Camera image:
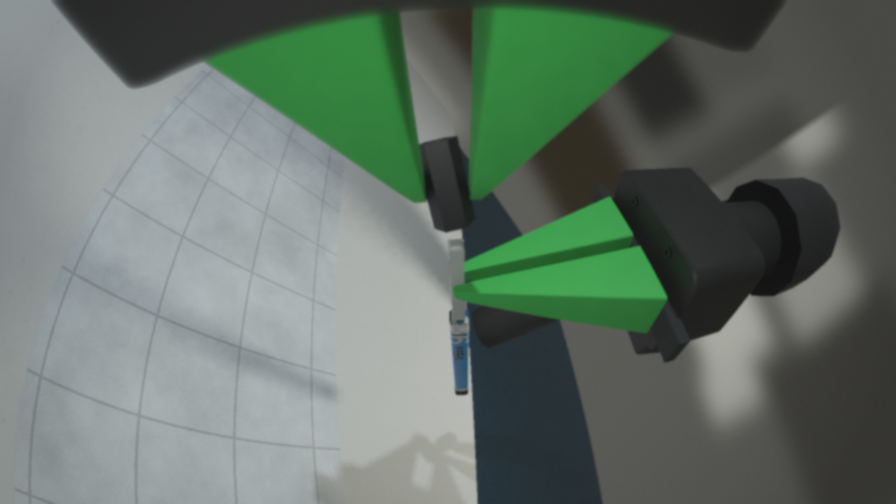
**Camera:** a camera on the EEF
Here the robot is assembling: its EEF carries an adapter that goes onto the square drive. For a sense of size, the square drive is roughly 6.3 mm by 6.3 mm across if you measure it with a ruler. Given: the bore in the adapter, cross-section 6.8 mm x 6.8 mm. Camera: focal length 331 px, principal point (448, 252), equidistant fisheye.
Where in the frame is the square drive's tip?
(455, 242)
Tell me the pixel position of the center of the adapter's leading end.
(455, 224)
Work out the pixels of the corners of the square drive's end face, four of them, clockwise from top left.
(448, 238), (461, 237), (462, 246), (449, 247)
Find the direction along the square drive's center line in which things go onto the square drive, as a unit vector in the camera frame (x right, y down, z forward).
[0.05, 0.70, 0.71]
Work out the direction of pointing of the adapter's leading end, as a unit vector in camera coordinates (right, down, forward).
[0.22, 0.89, 0.40]
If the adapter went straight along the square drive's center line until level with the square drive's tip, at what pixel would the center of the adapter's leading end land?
(456, 248)
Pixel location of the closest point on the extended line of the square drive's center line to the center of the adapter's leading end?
(454, 218)
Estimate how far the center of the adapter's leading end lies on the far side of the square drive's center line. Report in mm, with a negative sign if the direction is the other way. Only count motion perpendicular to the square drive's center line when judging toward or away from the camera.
-4
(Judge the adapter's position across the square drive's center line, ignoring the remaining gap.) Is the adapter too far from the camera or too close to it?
Too close to the camera, by 4 mm.
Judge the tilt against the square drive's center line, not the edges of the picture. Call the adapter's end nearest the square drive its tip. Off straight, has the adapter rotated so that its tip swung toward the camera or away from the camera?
Toward the camera
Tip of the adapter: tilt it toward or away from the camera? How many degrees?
Away, 21°
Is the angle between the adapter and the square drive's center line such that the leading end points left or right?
Right
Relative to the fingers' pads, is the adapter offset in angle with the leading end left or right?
Right
